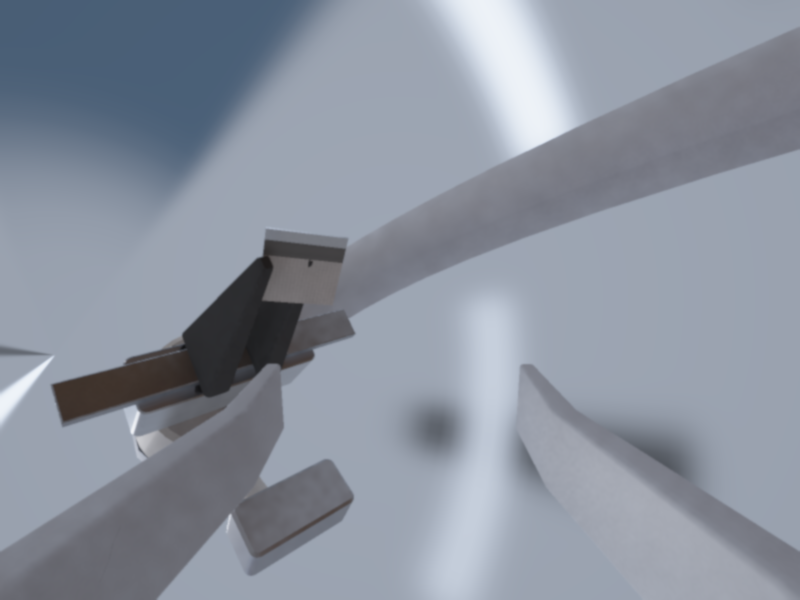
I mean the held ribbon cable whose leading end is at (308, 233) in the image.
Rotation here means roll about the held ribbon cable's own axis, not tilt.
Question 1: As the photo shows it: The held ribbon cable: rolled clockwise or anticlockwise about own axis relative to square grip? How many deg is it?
clockwise, 26°
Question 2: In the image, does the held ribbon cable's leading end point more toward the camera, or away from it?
toward
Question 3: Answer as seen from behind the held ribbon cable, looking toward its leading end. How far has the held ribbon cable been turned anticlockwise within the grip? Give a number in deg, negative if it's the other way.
+26
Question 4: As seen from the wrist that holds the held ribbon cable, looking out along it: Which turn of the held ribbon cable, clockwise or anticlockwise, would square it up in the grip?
clockwise
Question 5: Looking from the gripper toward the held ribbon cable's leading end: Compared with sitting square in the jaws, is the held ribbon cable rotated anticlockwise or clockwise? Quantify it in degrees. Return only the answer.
anticlockwise, 26°
